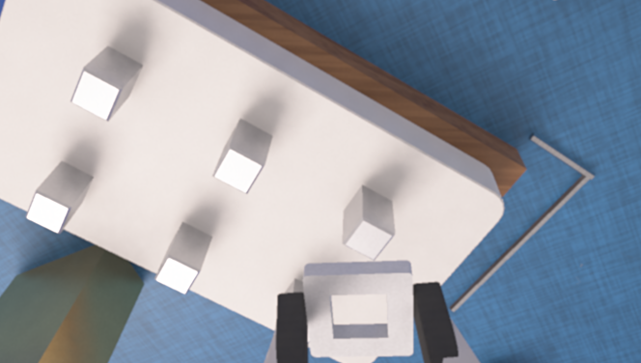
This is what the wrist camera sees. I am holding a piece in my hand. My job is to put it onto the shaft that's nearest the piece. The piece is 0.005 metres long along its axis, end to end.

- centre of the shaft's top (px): (368, 240)
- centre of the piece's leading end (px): (359, 302)
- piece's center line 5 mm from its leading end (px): (359, 316)
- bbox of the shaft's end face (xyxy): [345, 220, 392, 259]
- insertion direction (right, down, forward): [0.09, -0.52, 0.85]
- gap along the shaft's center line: 36.0 mm
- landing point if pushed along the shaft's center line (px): (358, 222)
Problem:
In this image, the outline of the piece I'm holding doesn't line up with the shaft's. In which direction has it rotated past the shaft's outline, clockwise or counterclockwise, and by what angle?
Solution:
Counterclockwise, 35°.
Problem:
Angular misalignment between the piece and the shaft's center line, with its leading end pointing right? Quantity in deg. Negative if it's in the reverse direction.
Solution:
0
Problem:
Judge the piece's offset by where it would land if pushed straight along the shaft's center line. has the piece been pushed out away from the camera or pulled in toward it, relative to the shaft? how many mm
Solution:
pulled in toward the camera, 6.0 mm
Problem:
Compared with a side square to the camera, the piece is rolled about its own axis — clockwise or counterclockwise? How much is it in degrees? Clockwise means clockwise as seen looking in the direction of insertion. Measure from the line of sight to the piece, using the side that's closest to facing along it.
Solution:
counterclockwise, 2°
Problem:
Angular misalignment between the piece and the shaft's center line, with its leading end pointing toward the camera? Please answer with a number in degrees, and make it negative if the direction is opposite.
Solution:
0
